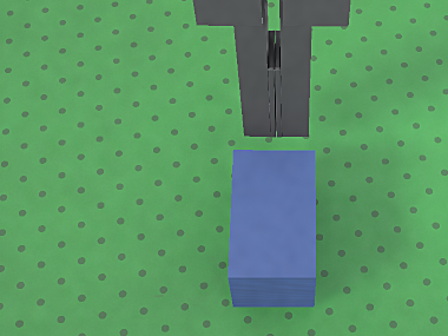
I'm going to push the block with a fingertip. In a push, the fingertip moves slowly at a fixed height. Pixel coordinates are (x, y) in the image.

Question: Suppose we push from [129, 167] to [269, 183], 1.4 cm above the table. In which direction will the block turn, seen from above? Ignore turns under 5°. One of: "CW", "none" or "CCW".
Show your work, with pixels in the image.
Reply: In the image, it goes mostly right.
The center of mass is at [274, 229].
The push's line passes above the center of mass.
Pushing right, above the center of mass, turns it clockwise.
Answer: CW
